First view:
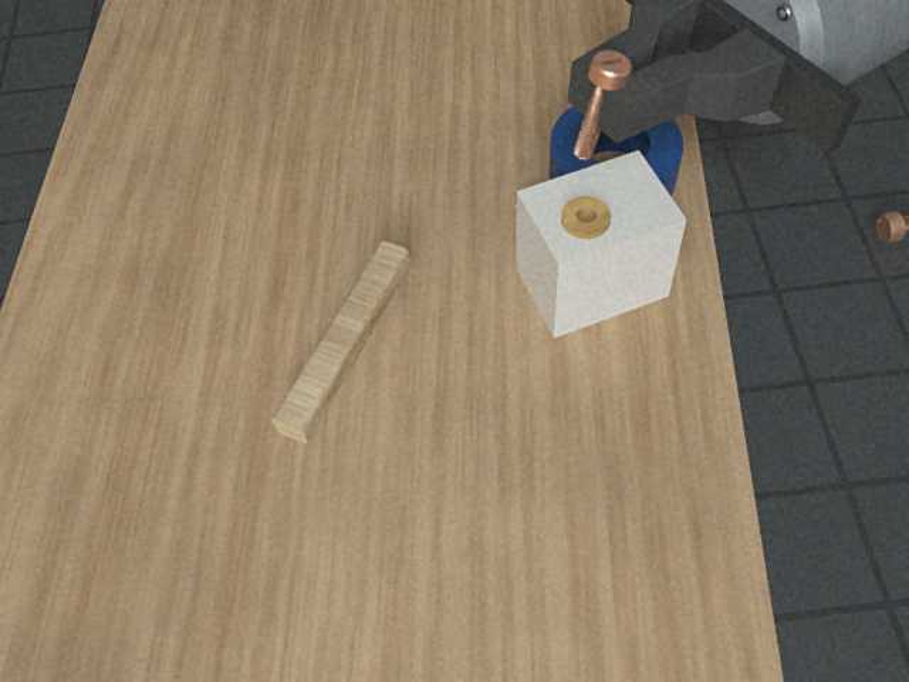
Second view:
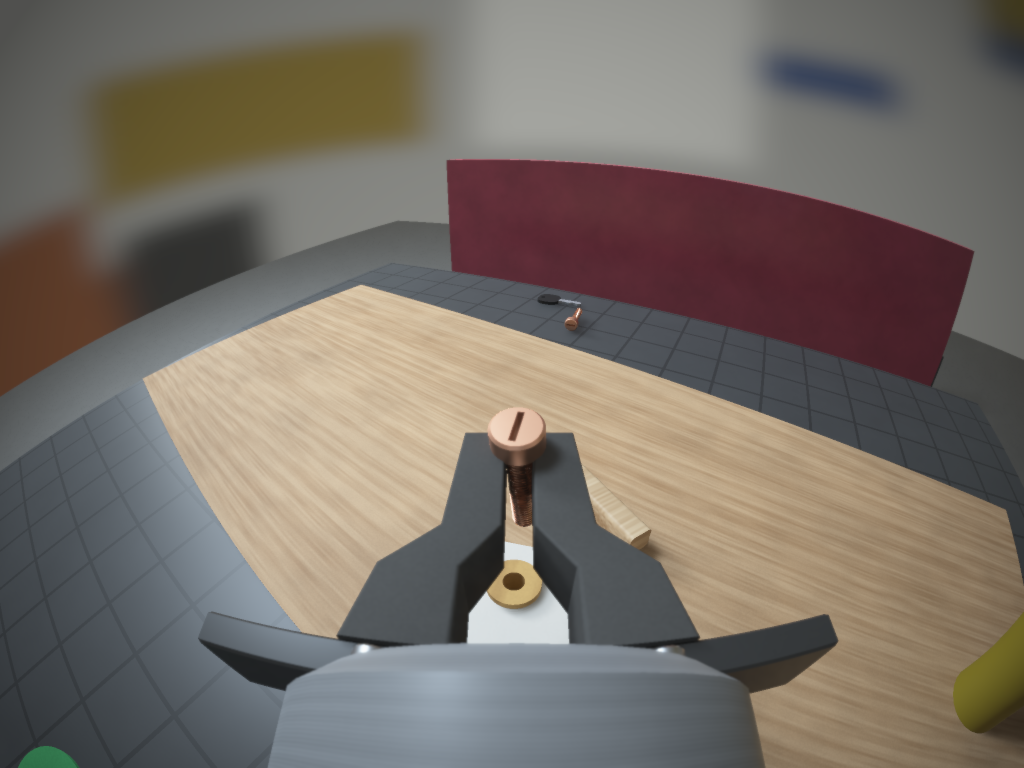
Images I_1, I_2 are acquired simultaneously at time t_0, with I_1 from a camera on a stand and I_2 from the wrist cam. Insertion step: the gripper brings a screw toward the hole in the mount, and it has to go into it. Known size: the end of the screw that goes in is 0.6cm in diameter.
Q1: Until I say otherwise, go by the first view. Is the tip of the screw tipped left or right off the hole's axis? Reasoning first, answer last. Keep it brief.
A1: Tip at [583, 153]
30 mm back along its center line: [608, 75]
If it were straight, that would be at [589, 79]
The difference has a component of 18.7 px right
At about 3.57 px/mm, that's 18.7 / 3.57 = 5.2 mm
Its rear end leans asin(5.2 / 30) = 10° that way, so its tip points left
=> left
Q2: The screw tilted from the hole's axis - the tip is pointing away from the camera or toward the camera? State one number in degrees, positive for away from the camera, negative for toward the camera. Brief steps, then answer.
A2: Tip at [583, 153]
30 mm back along its center line: [608, 75]
If it were straight, that would be at [589, 79]
The difference has a component of 6.7 px away from the camera
At about 2.46 px/mm, that's 6.7 / 2.46 = 2.7 mm
Its rear end leans asin(2.7 / 30) = 5° that way, so its tip points toward the camera
=> -5
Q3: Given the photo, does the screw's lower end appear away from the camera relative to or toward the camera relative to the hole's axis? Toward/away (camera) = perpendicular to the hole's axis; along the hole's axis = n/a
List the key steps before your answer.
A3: The first view: tip at [583, 153], hole at [586, 215]
The second view: tip at [524, 517], hole at [513, 581]
Let g be the gap along the axis, d the offset away from the first view's camera, and s the offset to the right in the first view
s ≈ -2.8 mm
In the first view it looks 18.7 mm out along the axis: 0.64 g + 0.77 d + 0.01 s = 18.7
In the second view it looks 16.2 mm out along the axis: 0.55 g - 0.59 d - 0.59 s = 16.2
Solving: g = 27.8 mm, d = 1.2 mm
=> away
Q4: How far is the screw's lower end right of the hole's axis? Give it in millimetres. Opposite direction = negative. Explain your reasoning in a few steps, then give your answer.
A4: Tip at [583, 153], hole at [586, 215]
Gap along the axis ≈ 27.7 mm
Pushed straight in, it lands at [577, 211]
Its miss has a component of 8.4 px left
Scale that way ≈ 3.04 px/mm
Offset = 8.4 / 3.04 = 2.8 mm
=> -2.8
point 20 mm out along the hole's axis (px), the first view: [590, 173]
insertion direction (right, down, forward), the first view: [0.06, 0.54, 0.84]
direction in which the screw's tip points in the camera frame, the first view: [-0.13, 0.59, 0.80]
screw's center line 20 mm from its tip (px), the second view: [520, 470]
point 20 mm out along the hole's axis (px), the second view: [513, 540]
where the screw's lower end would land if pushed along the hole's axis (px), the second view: [523, 578]
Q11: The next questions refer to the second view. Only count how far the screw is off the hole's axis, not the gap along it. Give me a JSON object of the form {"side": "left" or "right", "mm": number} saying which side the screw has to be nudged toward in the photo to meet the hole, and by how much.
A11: {"side": "left", "mm": 2.8}
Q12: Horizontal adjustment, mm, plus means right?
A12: -2.8 mm
